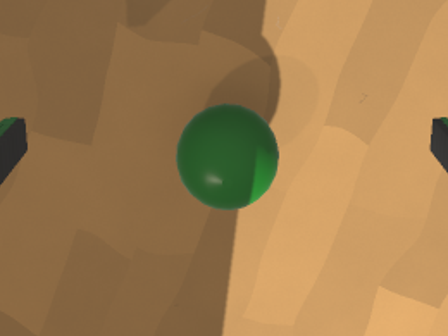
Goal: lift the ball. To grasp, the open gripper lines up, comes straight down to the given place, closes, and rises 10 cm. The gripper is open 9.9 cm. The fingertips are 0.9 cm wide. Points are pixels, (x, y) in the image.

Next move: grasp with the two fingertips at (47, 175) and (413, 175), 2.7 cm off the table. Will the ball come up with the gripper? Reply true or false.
false
